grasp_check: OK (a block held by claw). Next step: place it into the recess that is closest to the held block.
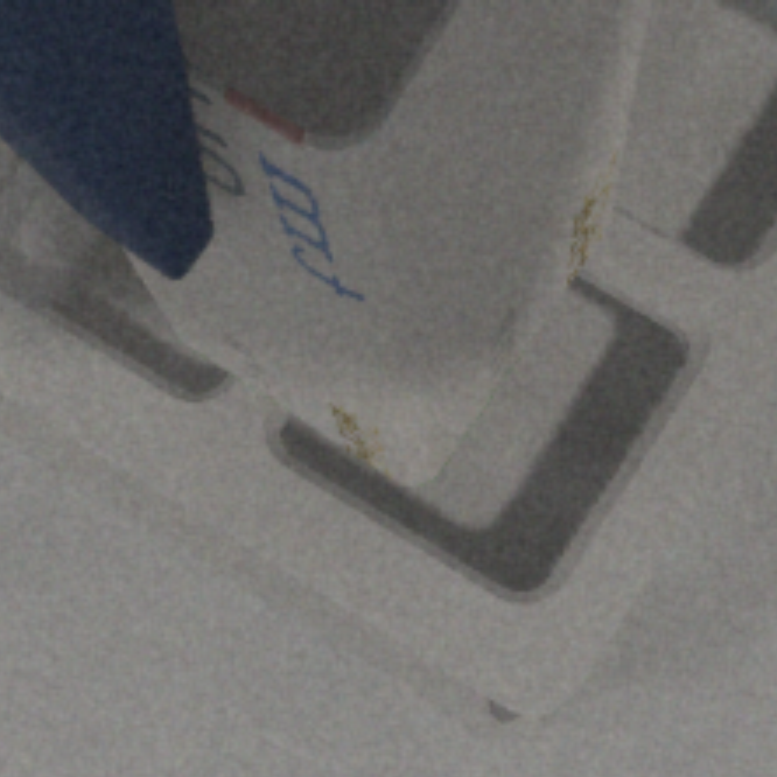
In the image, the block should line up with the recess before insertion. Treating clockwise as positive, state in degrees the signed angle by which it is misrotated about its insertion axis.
+3°

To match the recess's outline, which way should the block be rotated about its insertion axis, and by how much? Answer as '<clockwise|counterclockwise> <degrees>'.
counterclockwise 3

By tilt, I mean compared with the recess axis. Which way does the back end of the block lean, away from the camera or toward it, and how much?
Toward the camera, 2 degrees.

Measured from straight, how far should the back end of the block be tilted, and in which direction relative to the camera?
2°, away from the camera

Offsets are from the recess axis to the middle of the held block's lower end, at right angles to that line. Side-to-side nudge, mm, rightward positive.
13.2 mm

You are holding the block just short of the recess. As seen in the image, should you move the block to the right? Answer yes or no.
Yes

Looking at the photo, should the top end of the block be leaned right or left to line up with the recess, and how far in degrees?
Right, 7°

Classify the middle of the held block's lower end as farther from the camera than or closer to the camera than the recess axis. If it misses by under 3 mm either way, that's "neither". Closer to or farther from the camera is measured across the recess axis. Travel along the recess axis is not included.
farther

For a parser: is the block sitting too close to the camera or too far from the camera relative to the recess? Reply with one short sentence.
It is too far from the camera.
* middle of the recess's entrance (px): (484, 383)
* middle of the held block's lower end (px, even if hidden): (384, 272)
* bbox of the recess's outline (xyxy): [266, 170, 707, 600]
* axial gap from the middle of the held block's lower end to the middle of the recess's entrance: 0.94 cm
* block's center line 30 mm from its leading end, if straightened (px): (389, 33)
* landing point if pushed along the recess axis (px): (383, 321)
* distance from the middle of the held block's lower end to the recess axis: 1.47 cm
